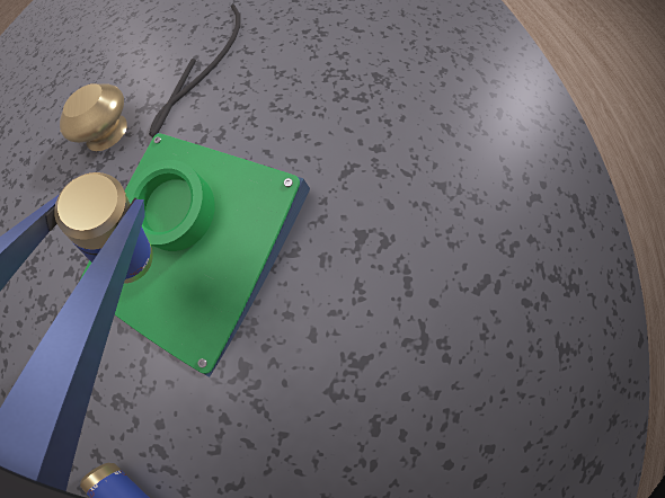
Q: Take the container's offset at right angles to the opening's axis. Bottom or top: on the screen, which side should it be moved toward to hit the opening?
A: top
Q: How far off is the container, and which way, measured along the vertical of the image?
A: 31.8 mm toward the bottom
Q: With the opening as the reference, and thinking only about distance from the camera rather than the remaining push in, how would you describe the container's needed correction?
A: Further from the camera
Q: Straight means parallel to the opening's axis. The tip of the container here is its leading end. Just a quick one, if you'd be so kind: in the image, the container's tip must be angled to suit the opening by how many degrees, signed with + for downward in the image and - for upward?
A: -17.7°
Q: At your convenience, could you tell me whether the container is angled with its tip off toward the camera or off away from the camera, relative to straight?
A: Away
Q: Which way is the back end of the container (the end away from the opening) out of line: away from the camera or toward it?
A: Toward it
